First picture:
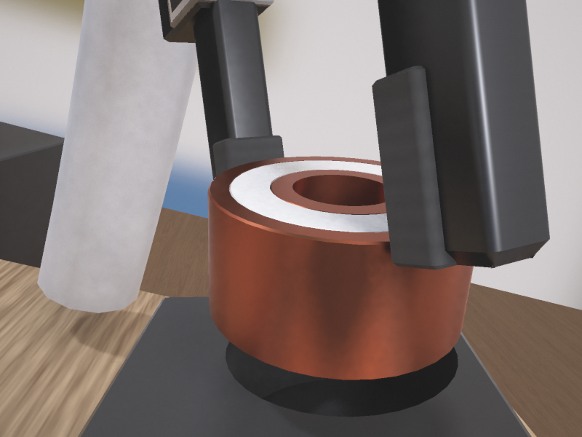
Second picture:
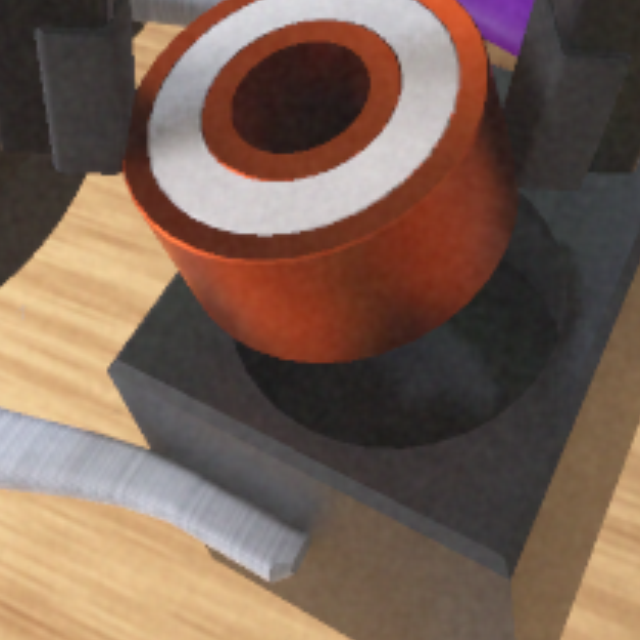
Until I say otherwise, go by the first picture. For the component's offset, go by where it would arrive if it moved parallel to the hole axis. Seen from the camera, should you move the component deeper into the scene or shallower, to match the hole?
Deeper
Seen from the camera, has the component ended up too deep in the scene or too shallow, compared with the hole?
Too shallow
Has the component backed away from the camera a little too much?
No
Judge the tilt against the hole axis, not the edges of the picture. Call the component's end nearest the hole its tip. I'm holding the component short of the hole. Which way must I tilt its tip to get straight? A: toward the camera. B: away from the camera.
A
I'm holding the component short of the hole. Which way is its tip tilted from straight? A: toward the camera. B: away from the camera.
B
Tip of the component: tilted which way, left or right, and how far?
4° to the left
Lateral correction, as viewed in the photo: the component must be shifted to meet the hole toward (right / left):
Right
